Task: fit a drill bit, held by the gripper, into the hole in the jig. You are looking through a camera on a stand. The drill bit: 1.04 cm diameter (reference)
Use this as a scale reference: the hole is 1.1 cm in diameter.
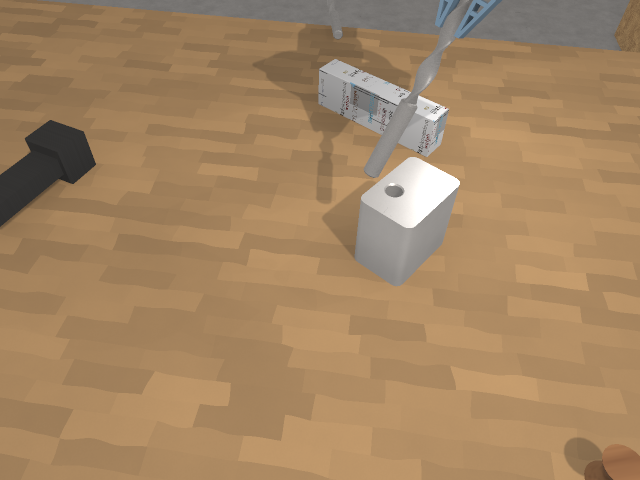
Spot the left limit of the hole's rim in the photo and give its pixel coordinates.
(385, 189)
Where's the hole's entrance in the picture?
(394, 190)
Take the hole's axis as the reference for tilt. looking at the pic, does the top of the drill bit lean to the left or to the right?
right
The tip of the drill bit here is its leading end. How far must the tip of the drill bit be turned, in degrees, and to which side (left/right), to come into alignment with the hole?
20 degrees, right
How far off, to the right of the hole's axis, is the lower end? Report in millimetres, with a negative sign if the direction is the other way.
-16
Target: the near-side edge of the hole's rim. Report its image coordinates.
(393, 196)
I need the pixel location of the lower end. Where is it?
(370, 173)
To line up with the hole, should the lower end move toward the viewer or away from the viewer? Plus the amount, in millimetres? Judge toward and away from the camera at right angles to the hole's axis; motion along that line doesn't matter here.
1 mm toward
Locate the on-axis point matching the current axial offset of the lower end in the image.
(396, 177)
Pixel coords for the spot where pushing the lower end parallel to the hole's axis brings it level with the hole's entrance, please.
(368, 186)
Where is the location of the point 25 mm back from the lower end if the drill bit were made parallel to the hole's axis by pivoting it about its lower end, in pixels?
(374, 140)
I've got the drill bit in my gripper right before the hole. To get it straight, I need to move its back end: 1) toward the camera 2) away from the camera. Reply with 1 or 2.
1
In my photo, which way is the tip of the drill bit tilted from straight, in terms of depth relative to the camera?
Toward the camera
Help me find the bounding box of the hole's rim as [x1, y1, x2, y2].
[385, 184, 403, 196]
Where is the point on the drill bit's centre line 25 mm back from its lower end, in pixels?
(389, 139)
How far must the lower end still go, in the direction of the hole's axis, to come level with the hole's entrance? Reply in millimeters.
10 mm
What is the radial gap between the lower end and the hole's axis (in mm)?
16
